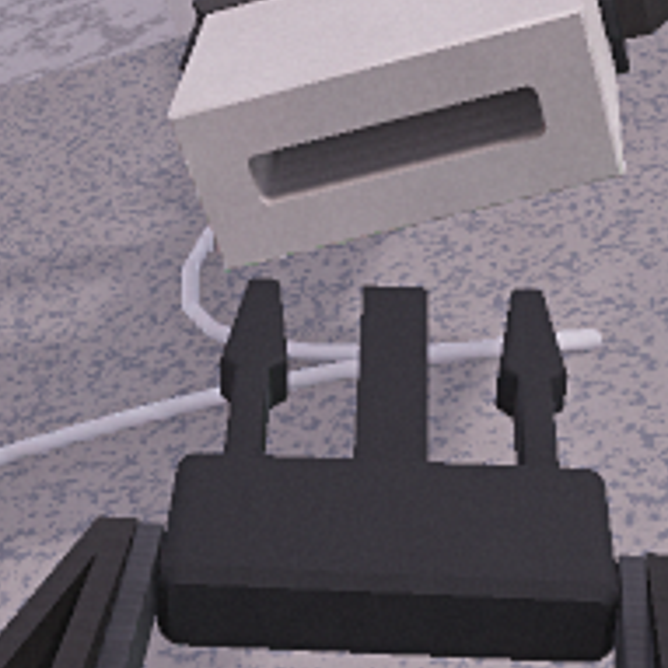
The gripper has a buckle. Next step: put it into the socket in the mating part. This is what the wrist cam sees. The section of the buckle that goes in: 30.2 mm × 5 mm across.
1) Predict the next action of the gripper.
Tilt the buckle's back end 3 degrees left and 2 degrees to the near side, pivoting on its leading end. Twist it 19 degrees counterclockwise, as seen from its back end. Shift the buckle 2.0 mm left and 3.5 mm to the near side. Then guide it straight in.
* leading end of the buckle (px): x=394, y=307
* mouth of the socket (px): x=395, y=146
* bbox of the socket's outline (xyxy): [244, 83, 548, 206]
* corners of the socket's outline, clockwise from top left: x=244, y=157, x=535, y=83, x=548, y=135, x=262, y=206
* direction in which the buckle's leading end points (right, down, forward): [0.04, -0.60, 0.80]
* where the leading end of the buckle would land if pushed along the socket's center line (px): x=410, y=180
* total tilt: 4 degrees
